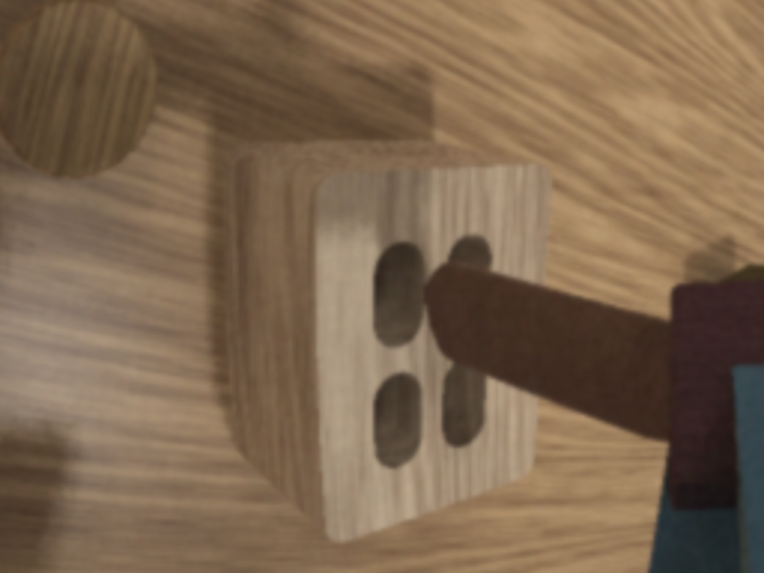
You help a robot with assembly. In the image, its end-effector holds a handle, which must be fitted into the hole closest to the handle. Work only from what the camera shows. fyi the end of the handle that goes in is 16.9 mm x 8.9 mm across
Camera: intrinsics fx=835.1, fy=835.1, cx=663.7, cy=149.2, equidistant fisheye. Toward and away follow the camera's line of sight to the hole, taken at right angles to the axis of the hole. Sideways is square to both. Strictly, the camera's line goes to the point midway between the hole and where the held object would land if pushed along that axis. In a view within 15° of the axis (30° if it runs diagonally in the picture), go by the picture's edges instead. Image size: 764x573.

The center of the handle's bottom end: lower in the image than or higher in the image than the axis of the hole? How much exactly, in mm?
1.1 mm higher

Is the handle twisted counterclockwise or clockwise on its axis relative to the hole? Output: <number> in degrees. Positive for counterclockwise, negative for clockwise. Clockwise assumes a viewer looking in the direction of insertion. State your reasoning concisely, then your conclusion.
Across its leading end, its midline runs from (433, 277) to (444, 334)
Matched to the hole, that would run from (439, 275) to (439, 336)
So it's rolled about 13° counterclockwise
Answer: 13

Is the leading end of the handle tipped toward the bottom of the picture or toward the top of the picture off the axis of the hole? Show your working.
Leading end at (439, 306)
30 mm back along its center line: (573, 353)
If it were straight, that would be at (572, 362)
The difference has a component of 9.2 px toward the top of the picture
At about 7.26 px/mm, that's 9.2 / 7.26 = 1.3 mm
Its tail end leans asin(1.3 / 30) = 2° that way, so its leading end points toward the bottom of the picture
Answer: Down
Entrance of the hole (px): (399, 295)
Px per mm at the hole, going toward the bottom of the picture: 5.9
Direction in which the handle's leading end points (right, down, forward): [-0.79, -0.09, 0.61]
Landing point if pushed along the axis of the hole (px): (409, 293)
